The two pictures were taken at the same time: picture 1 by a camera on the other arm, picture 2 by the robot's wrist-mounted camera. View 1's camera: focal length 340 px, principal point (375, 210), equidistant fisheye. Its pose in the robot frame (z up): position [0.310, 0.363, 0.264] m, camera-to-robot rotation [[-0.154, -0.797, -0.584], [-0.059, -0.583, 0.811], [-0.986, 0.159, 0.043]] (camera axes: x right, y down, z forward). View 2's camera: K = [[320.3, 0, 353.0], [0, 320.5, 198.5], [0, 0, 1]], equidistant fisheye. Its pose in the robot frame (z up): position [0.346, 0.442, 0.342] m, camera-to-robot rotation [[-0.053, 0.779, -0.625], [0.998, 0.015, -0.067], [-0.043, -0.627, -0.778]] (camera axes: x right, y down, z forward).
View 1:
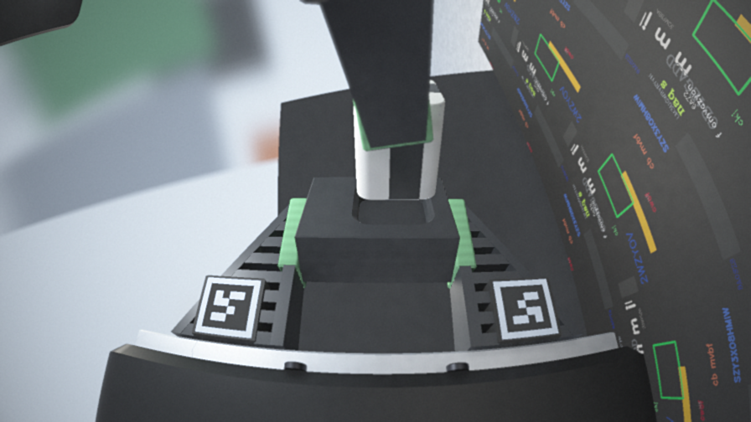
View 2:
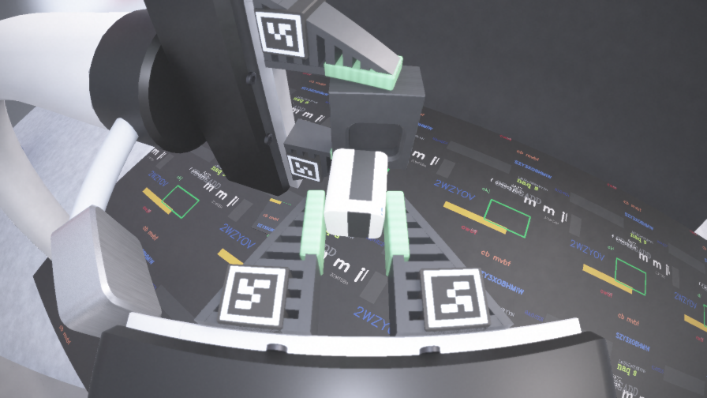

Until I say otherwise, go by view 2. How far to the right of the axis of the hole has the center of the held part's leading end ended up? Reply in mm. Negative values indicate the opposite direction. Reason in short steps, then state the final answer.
Leading end at (359, 166), hole at (374, 143)
Gap along the axis ≈ 10.4 mm
Pushed straight in, it lands at (360, 143)
Its miss has a component of 14.8 px to the left
Scale that way ≈ 2.7 px/mm
Offset = 14.8 / 2.7 = 5.5 mm
=> -5.5
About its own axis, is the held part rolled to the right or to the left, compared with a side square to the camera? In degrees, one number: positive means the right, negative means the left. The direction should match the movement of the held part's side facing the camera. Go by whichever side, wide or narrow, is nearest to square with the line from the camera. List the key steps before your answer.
Across its leading end, its midline runs from (334, 164) to (386, 168)
Square to the camera, that would run from (333, 163) to (385, 168)
So it's rolled about 2° to the left
=> -2
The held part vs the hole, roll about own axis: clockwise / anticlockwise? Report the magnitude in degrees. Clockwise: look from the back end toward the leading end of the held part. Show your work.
Across its leading end, its midline runs from (334, 164) to (386, 168)
Matched to the hole, that would run from (333, 164) to (386, 168)
So it's rolled about 1° anticlockwise
=> Anticlockwise, 1°
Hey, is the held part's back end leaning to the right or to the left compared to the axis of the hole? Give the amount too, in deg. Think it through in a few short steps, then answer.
Leading end at (359, 166)
20 mm back along its center line: (354, 216)
If it were straight, that would be at (359, 217)
The difference has a component of 4.9 px to the left
At about 3.12 px/mm, that's 4.9 / 3.12 = 1.6 mm
Its back end leans asin(1.6 / 20) = 5° that way, so its leading end points to the right
=> Left, 5°
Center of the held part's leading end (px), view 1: (395, 178)
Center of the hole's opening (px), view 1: (392, 201)
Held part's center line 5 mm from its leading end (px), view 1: (395, 160)
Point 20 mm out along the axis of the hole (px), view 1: (394, 134)
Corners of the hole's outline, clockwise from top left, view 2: (348, 125), (404, 127), (397, 160), (348, 158)
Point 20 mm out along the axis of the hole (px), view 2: (376, 189)
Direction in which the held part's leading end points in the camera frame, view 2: [0.09, -0.86, 0.50]
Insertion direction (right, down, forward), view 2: [0.02, -0.87, 0.50]
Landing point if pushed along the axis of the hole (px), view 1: (393, 212)
